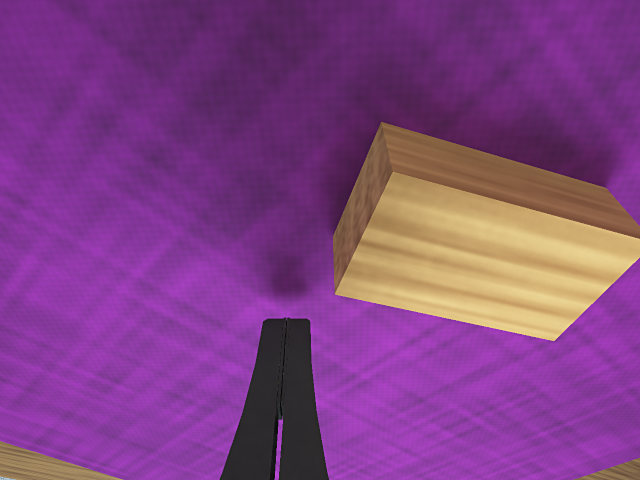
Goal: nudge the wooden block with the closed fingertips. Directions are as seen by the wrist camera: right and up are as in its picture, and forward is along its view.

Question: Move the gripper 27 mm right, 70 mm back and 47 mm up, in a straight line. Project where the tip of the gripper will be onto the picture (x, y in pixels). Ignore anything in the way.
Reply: [485, 18]

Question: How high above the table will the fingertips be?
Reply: 31 mm

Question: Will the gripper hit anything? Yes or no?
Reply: Yes

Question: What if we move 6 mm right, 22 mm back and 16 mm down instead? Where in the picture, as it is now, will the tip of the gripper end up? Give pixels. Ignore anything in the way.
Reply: [310, 413]
